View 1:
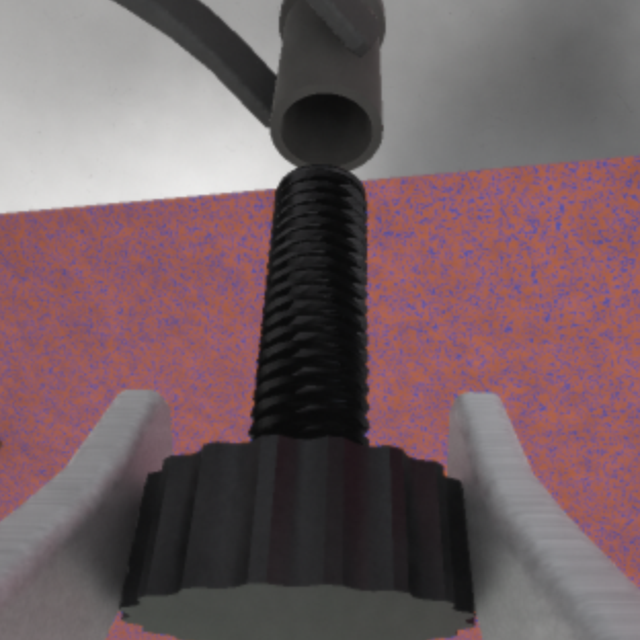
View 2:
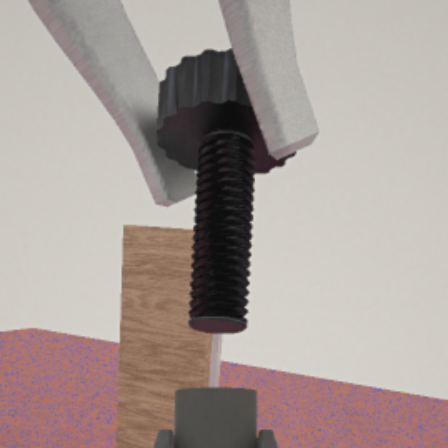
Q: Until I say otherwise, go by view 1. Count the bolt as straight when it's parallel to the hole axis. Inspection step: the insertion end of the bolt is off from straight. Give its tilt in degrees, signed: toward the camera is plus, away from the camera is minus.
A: 4°

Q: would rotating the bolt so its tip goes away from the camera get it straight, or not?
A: yes
